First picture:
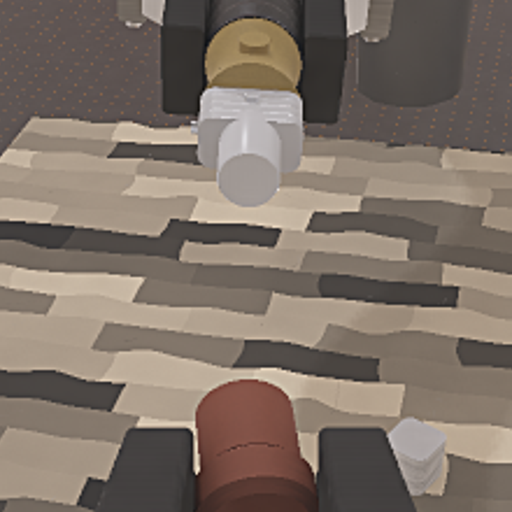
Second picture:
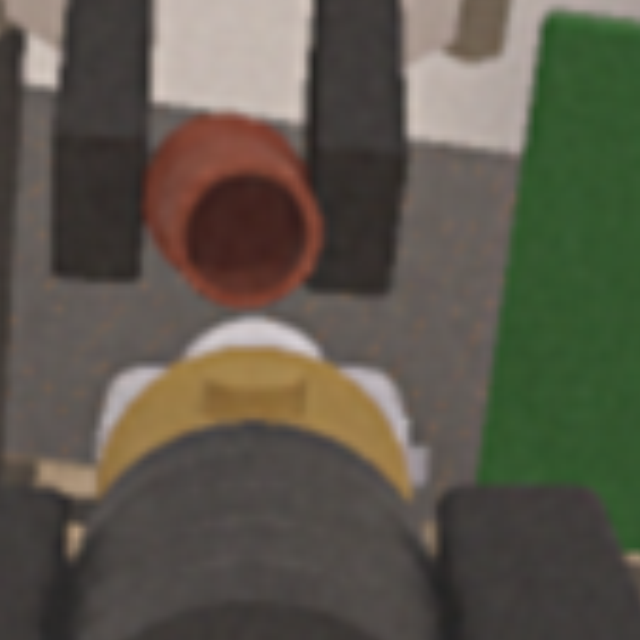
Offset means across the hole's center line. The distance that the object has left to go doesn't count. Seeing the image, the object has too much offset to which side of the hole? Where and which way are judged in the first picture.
The right
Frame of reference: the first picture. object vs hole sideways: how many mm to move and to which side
7.3 mm, left
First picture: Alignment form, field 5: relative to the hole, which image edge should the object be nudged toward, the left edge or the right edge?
Left edge
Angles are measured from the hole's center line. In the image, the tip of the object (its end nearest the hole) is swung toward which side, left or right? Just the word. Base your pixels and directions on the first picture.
left
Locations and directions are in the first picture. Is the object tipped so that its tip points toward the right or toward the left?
Its tip points toward the left.
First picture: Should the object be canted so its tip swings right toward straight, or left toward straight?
Right
